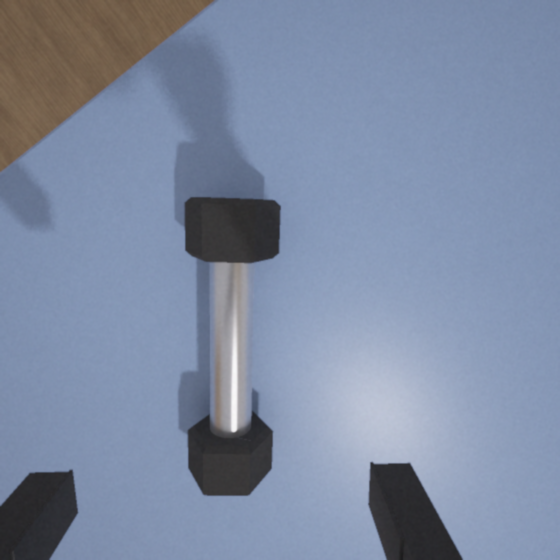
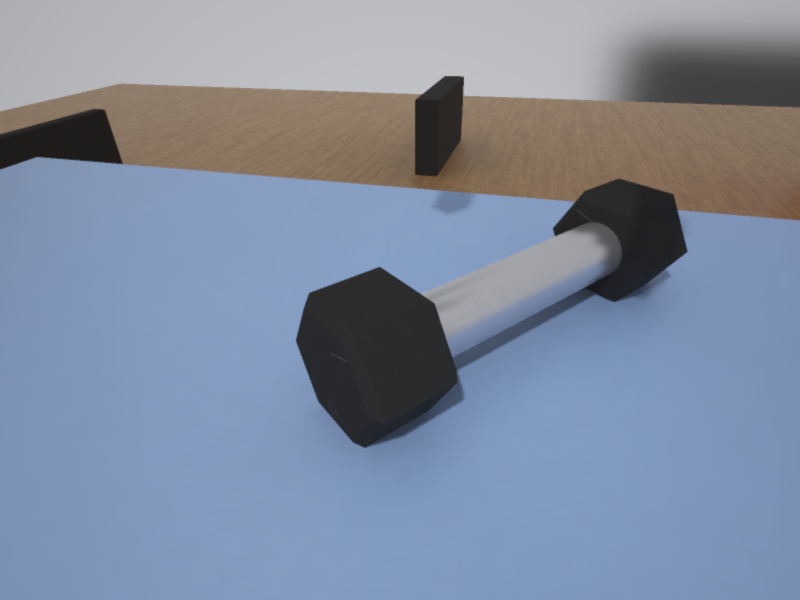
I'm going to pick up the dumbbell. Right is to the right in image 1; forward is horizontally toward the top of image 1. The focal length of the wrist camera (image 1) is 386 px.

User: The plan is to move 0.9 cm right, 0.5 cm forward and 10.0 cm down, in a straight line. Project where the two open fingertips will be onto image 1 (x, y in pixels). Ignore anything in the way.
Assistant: (176, 355) and (341, 352)

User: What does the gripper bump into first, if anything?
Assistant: Nothing
